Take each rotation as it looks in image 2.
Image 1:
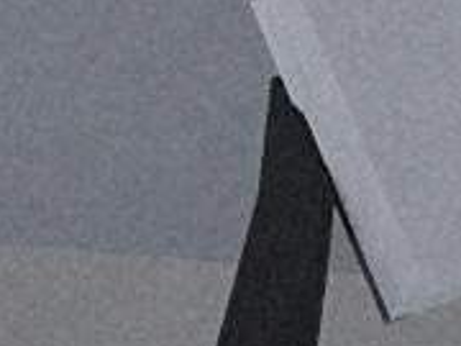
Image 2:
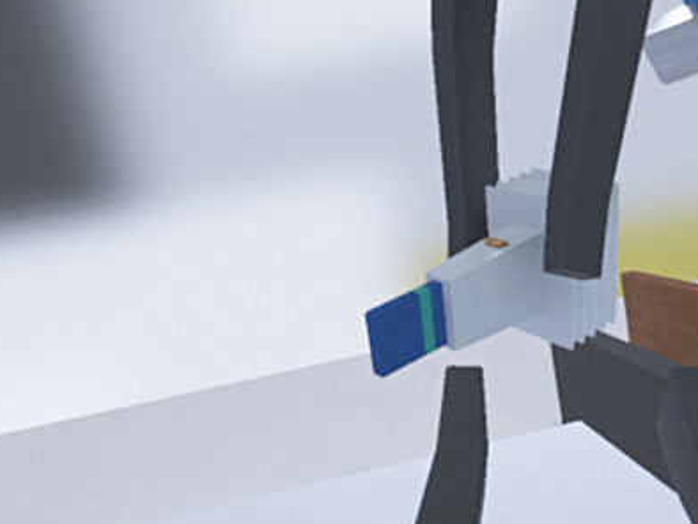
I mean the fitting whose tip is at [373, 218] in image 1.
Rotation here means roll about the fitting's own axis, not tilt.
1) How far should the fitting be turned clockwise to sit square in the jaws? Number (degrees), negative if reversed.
-21
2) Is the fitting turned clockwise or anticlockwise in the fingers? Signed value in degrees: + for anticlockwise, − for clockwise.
-21
